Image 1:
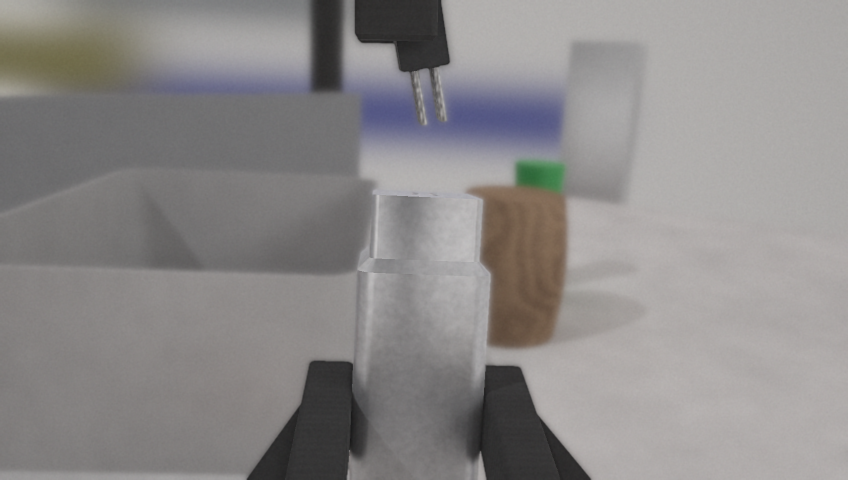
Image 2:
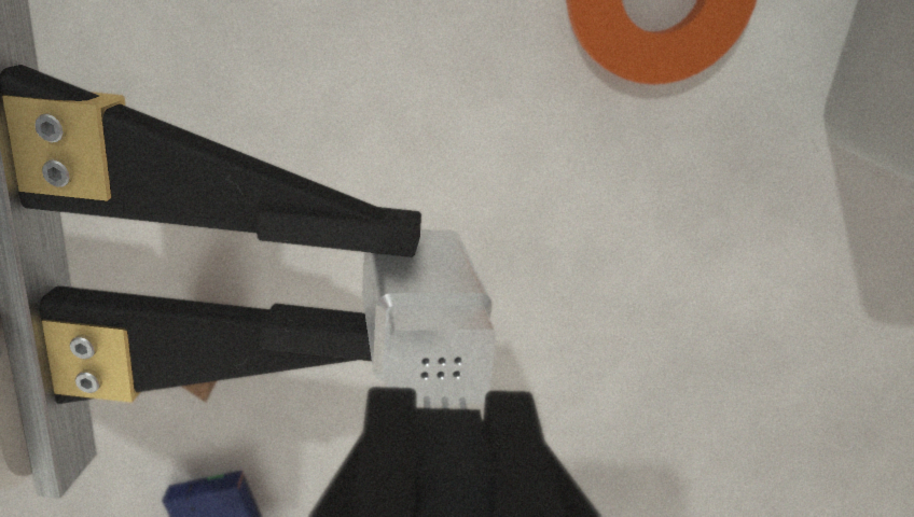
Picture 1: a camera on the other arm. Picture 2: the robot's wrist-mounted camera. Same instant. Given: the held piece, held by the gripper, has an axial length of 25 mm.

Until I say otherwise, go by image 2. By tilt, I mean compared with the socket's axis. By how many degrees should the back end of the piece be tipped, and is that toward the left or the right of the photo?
4°, toward the right.
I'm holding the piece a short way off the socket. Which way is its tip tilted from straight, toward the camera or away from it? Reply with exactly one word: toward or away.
away
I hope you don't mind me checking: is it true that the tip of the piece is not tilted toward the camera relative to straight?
Yes
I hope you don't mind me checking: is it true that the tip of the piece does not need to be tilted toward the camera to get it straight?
No
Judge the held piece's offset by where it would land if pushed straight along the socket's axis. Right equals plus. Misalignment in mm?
-1.3 mm
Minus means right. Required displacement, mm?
-1.3 mm
